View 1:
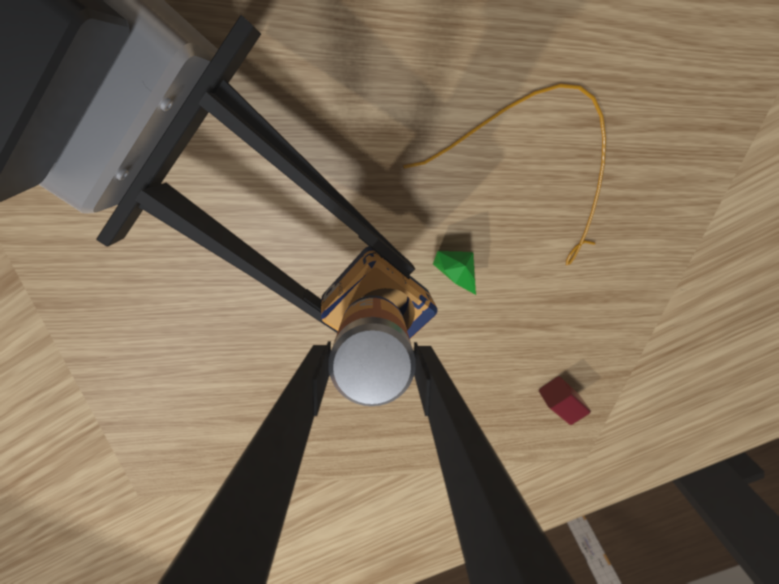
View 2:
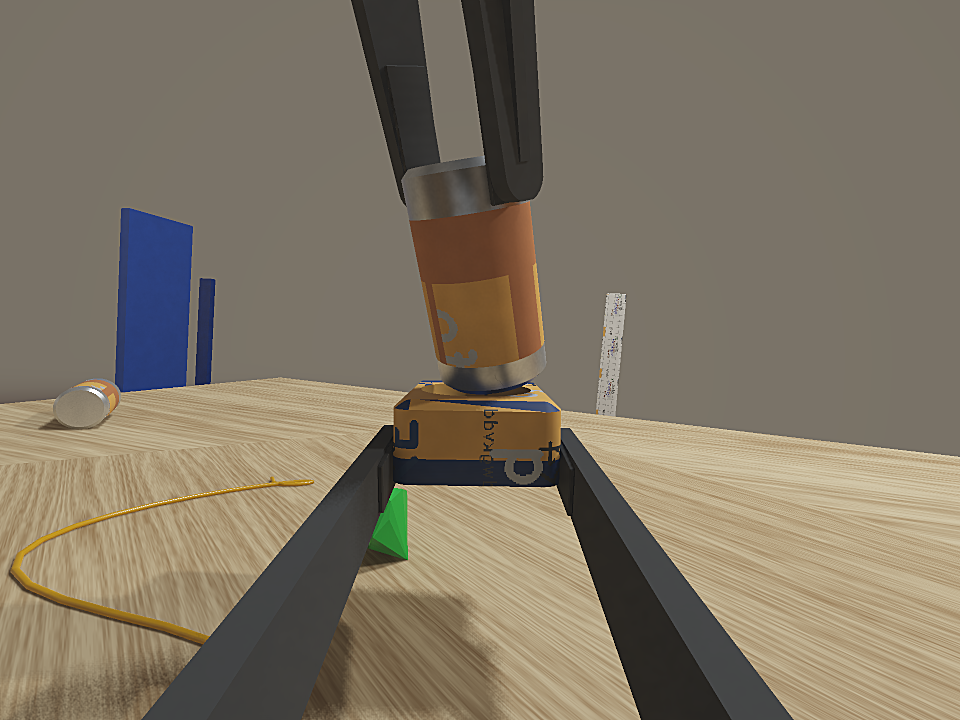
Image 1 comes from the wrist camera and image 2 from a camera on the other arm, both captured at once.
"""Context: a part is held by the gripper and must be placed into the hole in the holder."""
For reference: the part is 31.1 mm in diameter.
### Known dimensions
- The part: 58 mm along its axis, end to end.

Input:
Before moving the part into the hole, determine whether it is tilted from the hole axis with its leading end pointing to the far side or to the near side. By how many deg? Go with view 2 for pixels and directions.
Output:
Far side, 18 degrees

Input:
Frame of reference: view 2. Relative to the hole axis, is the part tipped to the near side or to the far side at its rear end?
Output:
Near side

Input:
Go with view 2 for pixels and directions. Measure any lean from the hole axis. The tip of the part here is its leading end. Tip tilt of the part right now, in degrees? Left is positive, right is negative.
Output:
-9°

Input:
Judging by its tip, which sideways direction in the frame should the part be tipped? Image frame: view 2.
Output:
Left

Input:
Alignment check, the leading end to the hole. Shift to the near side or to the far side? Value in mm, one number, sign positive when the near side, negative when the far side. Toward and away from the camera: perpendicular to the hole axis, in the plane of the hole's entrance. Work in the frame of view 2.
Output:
-3.5

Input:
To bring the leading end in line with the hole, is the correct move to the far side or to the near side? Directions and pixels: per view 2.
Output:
Far side
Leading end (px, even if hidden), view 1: [372, 325]
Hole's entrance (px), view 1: [383, 316]
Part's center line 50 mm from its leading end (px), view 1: [372, 360]
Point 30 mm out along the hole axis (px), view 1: [393, 352]
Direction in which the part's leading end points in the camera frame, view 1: [-0.04, -0.17, 0.98]
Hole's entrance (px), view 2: [475, 388]
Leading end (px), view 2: [493, 373]
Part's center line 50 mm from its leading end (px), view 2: [466, 194]
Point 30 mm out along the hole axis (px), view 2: [477, 288]
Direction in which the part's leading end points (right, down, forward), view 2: [0.15, 0.92, 0.36]
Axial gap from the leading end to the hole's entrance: 5.1 mm
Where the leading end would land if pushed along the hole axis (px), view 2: [493, 390]
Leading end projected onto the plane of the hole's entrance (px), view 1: [371, 319]

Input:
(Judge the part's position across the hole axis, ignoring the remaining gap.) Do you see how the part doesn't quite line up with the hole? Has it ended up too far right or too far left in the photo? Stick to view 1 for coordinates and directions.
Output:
It's ended up too far left.

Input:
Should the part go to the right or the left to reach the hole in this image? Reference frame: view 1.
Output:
The right
